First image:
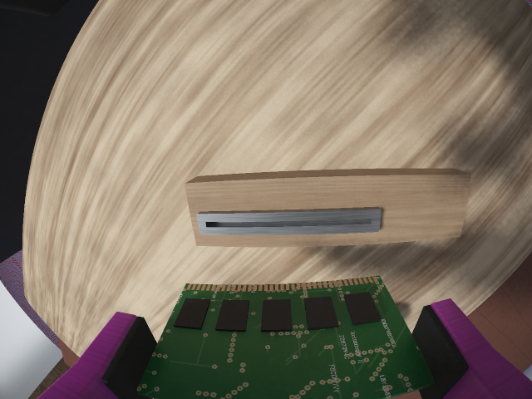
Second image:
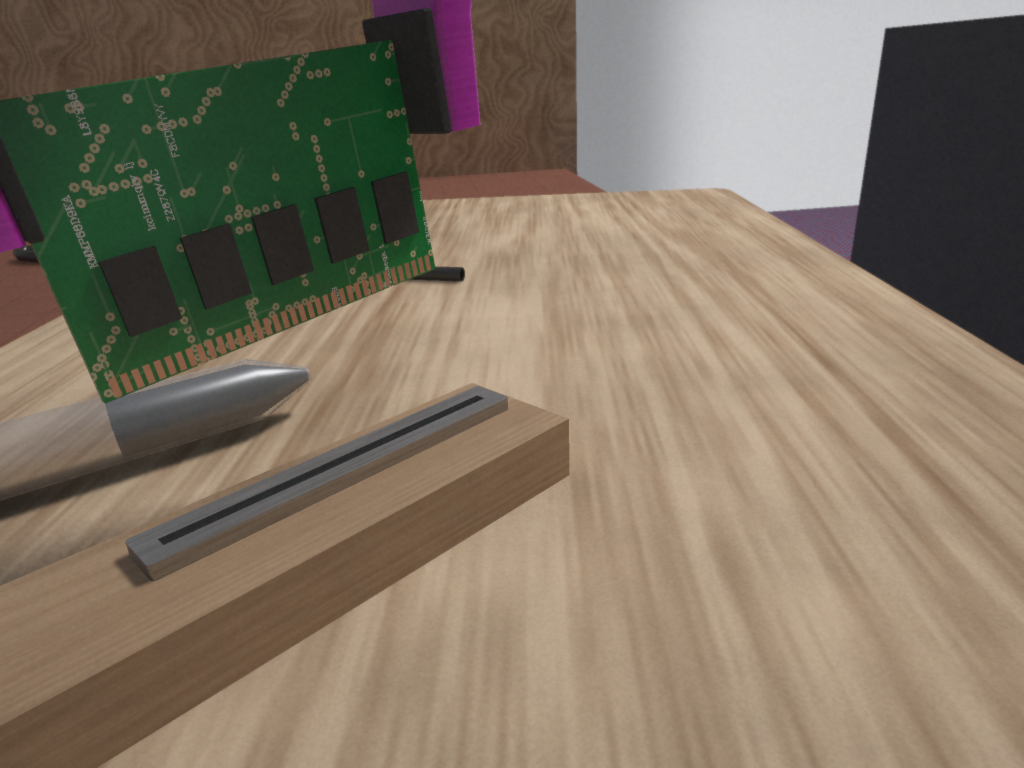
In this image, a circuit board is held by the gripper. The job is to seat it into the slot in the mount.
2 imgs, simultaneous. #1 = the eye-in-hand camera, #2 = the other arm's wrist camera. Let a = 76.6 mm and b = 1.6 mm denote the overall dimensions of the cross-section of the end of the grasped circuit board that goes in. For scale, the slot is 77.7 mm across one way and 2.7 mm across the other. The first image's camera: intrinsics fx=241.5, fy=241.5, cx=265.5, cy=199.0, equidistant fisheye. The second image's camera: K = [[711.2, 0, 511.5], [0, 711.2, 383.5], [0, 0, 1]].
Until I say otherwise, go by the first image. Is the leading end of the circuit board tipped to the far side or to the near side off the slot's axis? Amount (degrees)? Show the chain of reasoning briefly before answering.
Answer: If it were straight, the circuit board would be seen about 39° from end-on
It's seen about 39° from end-on
Its back end leans 39 - 39 = 0°
So: 0°

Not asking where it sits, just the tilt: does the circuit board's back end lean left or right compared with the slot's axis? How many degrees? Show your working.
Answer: Leading end at (282, 285)
30 mm back along its center line: (284, 349)
If it were straight, that would be at (273, 348)
The difference has a component of 11.4 px right
At about 3.55 px/mm, that's 11.4 / 3.55 = 3.2 mm
Its back end leans asin(3.2 / 30) = 6° that way, so its leading end points left
So: right, 6°

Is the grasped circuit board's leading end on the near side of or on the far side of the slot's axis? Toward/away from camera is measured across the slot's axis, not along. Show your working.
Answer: The first image: leading end at (282, 285), slot at (286, 223)
The second image: leading end at (293, 325), slot at (347, 457)
Let g be the gap along the axis, d the offset away from the first image's camera, and s the offset to the right in the first image
s ≈ 2.0 mm
In the first image it looks 23.3 mm out along the axis: 0.41 g + 0.91 d - 0.02 s = 23.3
In the second image it looks 29.0 mm out along the axis: 0.88 g + 0.44 d - 0.16 s = 29.0
Solving: g = 26.5 mm, d = 13.7 mm
So: far side

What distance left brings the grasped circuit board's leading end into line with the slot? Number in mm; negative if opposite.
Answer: 2.0

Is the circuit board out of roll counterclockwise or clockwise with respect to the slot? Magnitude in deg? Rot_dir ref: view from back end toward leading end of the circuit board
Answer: clockwise, 1°

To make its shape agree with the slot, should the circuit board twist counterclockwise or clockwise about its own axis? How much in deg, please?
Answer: counterclockwise, 1°

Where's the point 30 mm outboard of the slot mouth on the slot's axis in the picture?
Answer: (281, 259)

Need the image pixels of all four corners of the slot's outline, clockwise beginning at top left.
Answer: (206, 222), (370, 218), (370, 223), (207, 227)

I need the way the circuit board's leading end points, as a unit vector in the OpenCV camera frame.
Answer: [0.04, -0.33, 0.94]

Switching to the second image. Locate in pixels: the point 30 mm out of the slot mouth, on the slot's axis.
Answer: (325, 322)

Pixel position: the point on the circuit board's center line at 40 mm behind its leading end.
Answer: (234, 125)

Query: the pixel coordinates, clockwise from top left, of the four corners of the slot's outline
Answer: (161, 537), (475, 396), (482, 399), (167, 543)

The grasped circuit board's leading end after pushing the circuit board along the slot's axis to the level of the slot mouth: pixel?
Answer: (313, 436)

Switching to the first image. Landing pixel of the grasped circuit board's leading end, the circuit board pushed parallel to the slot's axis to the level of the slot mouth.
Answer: (287, 250)
